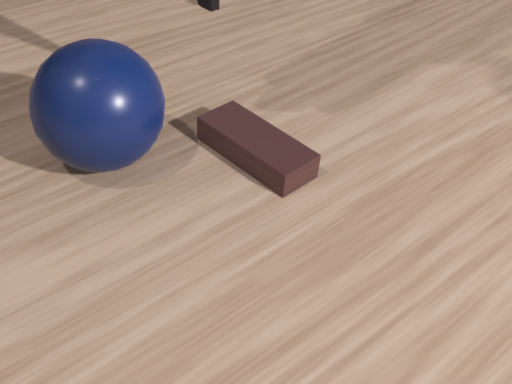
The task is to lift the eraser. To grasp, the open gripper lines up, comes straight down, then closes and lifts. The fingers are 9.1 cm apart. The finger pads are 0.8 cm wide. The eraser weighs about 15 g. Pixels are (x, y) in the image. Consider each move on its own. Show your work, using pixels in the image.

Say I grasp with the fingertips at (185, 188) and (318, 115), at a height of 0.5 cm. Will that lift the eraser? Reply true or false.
Way in: clear.
The fingers overlap it by 0.8 cm from their tips.
Width at the pads: 2.3 cm
Once gripped, the pads press on it head-on.
Weight: about 15 g
Center of mass: (256, 146), 0.1 cm horizontally from the middle of where it's gripped
The pads can hold that.
Answer: true

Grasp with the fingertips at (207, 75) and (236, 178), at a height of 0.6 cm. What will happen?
Way in: clear.
The fingers overlap it by 0.7 cm from their tips.
They meet a corner or a slope.
That's too steep for friction to hold.
Answer: It slips out as the fingers close.

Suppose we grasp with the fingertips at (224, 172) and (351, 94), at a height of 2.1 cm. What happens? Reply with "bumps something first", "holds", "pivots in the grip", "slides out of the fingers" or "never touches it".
Way in: clear.
Between the pads: nothing. They close 0.8 cm short of it.
Answer: never touches it

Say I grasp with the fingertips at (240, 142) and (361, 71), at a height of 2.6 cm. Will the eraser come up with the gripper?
Way in: clear.
Between the pads: nothing. They close 1.3 cm short of it.
Answer: No.

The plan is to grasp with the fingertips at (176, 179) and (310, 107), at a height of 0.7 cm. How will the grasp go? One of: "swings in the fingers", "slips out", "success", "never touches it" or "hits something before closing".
Way in: clear.
The fingers overlap it by 0.6 cm from their tips.
Width at the pads: 2.3 cm
Once gripped, the pads press on it head-on.
Weight: about 15 g
Center of mass: (256, 146), 0.5 cm horizontally from the middle of where it's gripped
The pads can hold that.
Answer: success
